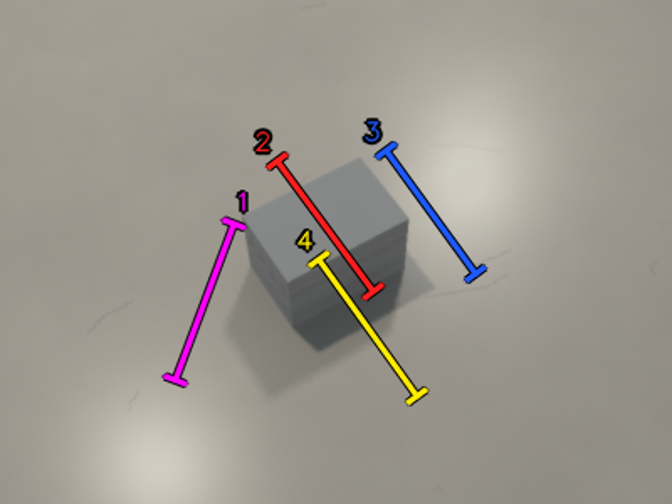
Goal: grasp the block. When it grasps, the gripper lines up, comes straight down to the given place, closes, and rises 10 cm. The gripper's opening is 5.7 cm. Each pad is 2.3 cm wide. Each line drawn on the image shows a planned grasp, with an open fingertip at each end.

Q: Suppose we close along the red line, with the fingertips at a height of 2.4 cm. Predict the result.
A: It's held firmly, and lifts cleanly.
